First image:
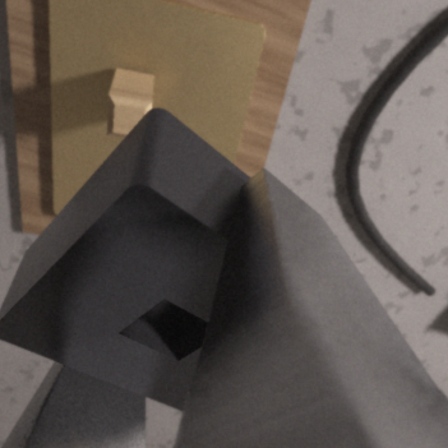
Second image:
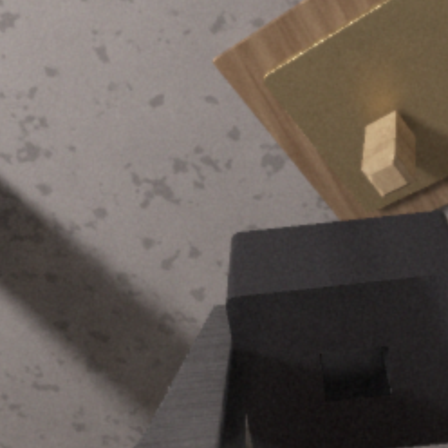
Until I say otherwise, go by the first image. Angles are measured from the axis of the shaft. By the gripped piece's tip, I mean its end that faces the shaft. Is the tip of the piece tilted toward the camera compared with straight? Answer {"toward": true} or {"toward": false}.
{"toward": true}
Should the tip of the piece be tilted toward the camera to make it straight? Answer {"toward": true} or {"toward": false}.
{"toward": false}
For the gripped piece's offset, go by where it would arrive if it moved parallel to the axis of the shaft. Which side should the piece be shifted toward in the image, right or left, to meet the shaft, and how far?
Left, 14.8 mm
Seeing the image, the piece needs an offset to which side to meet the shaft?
The left
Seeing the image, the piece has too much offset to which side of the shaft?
The right
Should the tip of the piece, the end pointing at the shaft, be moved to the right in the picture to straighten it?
No
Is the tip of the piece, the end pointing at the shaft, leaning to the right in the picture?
Yes
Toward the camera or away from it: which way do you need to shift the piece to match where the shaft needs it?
Toward
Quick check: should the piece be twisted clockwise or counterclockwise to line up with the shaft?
counterclockwise
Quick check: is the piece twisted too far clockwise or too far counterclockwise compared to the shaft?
clockwise
